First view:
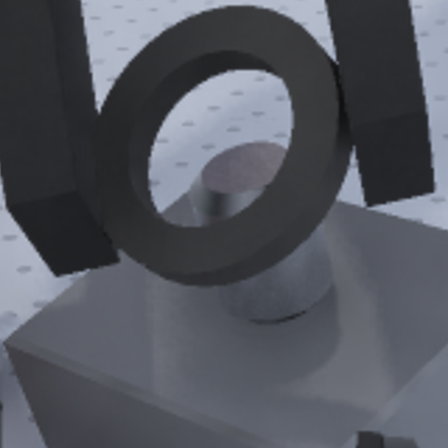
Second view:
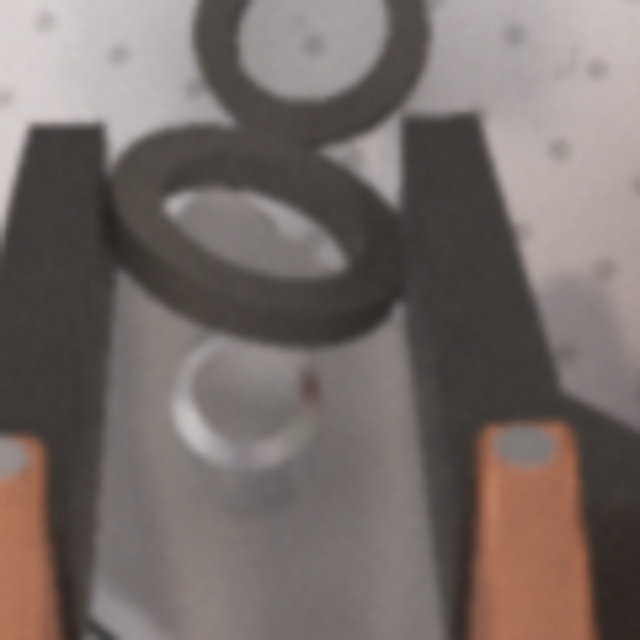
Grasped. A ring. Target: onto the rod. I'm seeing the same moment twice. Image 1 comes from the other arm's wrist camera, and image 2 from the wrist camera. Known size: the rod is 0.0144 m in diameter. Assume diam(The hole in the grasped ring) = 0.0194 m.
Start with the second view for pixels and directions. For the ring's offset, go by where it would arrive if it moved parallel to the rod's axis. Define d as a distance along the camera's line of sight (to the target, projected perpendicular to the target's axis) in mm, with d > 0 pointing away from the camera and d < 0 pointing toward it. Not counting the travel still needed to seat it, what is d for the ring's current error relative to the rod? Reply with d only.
11.1

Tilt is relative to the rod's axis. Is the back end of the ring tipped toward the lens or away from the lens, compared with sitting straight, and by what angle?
Away from the lens, 30°

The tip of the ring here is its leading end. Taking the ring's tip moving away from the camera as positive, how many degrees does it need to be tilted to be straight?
30°

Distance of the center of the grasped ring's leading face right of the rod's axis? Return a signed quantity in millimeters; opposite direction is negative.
0.8

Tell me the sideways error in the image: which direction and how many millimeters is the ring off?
Right, 0.8 mm

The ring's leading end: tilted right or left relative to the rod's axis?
left
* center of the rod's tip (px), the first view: [245, 167]
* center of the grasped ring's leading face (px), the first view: [227, 155]
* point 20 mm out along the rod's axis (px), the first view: [204, 5]
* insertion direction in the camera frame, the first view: [0.23, 0.70, 0.68]
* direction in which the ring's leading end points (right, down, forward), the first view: [0.46, 0.19, 0.87]
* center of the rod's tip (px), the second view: [247, 391]
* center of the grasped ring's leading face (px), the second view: [250, 250]
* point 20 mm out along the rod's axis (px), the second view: [243, 310]
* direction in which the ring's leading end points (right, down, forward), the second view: [-0.28, 0.83, 0.47]
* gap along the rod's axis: 8.3 mm
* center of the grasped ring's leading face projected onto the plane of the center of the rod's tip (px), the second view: [251, 285]
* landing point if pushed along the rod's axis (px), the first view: [244, 220]
